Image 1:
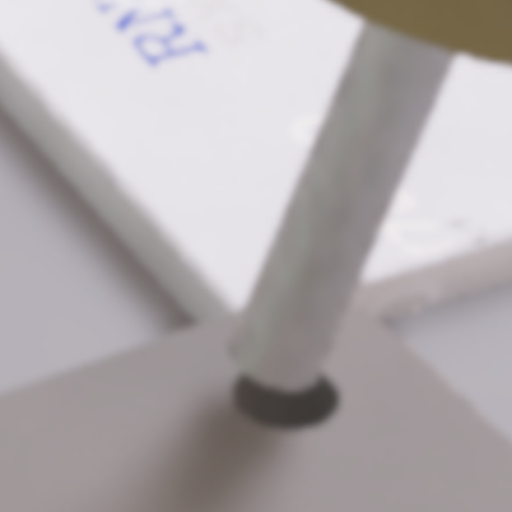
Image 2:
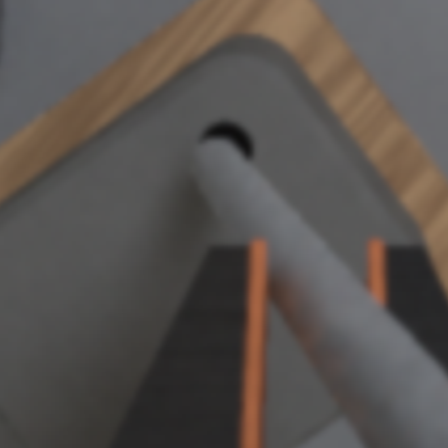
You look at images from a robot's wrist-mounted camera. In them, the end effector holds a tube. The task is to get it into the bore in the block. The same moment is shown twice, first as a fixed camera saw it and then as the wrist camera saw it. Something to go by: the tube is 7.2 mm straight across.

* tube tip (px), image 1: [274, 358]
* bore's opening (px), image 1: [285, 395]
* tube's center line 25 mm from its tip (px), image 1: [387, 89]
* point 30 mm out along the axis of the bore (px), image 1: [324, 65]
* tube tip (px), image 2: [214, 163]
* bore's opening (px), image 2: [225, 148]
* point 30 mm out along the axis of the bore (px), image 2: [205, 202]
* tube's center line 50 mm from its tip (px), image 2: [288, 259]
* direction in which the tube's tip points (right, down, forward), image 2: [-0.23, -0.03, 0.97]
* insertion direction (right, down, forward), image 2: [0.00, -0.07, 1.00]
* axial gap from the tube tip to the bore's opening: 4.4 mm
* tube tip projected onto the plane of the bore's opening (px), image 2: [217, 156]
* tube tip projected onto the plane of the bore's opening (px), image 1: [268, 404]

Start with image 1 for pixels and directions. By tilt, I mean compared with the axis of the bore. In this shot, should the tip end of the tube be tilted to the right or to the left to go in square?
It should be tilted to the right.

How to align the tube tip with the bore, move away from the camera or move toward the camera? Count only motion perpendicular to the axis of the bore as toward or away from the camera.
away
